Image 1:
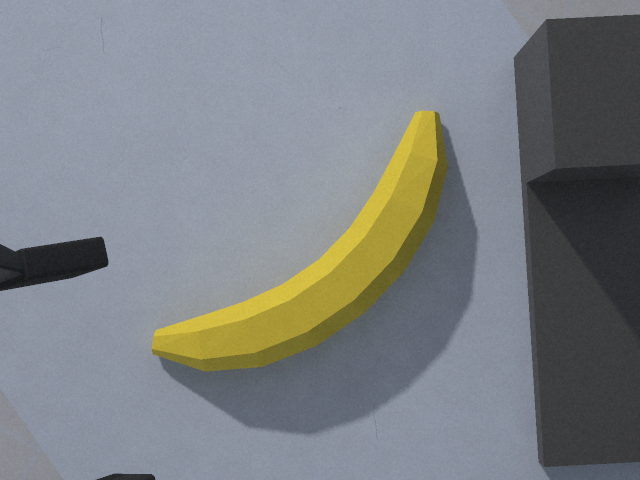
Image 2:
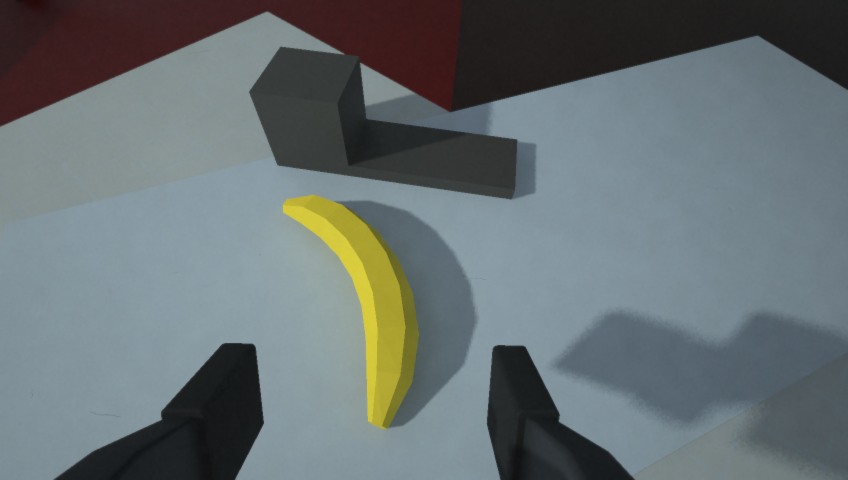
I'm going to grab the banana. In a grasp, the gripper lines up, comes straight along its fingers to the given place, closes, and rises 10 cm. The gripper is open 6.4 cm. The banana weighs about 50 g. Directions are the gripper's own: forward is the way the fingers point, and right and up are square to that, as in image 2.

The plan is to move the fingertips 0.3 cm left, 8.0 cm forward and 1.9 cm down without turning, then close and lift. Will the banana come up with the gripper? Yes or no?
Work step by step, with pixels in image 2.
Open fingertips: (320, 315) and (450, 316)
Their height above the table: 1.4 cm
Way in: clear.
The fingers overlap it by 2.2 cm from their tips.
Width at the pads: 2.6 cm
Once gripped, the pads press on it about 5° from head-on.
Weight: about 50 g
Center of mass: (363, 274)
The pads can hold that.
Answer: Yes
